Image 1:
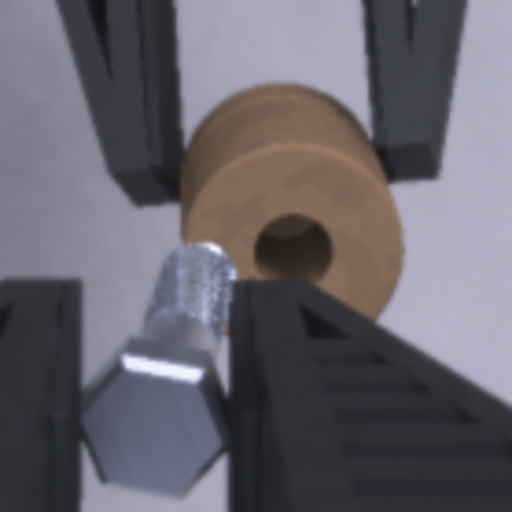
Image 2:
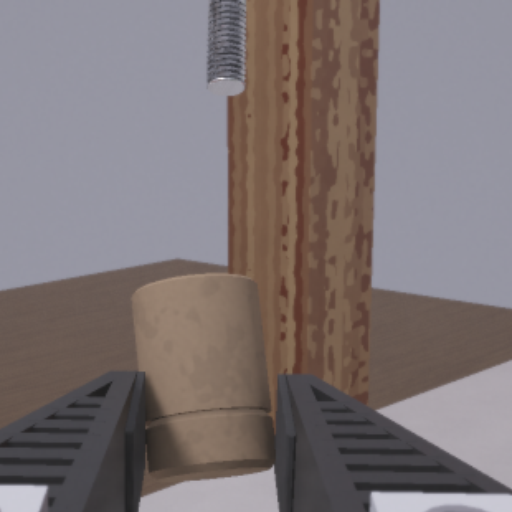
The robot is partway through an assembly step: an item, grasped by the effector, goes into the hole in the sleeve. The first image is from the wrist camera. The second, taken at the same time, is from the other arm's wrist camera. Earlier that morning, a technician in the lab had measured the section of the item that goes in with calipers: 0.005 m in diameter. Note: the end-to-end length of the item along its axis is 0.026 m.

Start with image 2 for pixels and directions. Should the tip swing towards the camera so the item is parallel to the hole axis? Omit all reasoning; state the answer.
no
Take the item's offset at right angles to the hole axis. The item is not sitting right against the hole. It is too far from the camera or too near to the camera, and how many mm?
Too near to the camera, by 5 mm.
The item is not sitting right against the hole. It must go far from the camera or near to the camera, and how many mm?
Far from the camera, by 5 mm.
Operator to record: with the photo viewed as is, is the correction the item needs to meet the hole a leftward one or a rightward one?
Leftward
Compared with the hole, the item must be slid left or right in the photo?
Left
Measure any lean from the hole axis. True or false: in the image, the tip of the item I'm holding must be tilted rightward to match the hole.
True
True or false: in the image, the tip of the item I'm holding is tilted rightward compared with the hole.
False
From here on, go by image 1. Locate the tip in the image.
[199, 277]
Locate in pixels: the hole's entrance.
[293, 252]
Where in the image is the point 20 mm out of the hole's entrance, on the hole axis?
[308, 330]
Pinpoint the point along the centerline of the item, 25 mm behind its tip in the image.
[153, 425]
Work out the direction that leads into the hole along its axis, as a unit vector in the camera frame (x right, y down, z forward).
[0.02, -0.27, 0.96]
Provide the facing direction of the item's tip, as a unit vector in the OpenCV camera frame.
[0.14, -0.33, 0.93]
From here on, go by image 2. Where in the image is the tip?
[225, 88]
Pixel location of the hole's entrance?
[194, 289]
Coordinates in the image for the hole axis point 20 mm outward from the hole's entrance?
[178, 140]
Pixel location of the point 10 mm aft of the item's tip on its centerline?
[227, 15]
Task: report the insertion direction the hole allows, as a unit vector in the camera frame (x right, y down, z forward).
[0.10, 0.99, -0.14]
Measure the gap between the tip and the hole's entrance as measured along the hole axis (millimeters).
24 mm
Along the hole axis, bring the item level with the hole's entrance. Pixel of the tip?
[246, 273]
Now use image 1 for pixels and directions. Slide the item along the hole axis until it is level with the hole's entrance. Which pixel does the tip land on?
[194, 189]
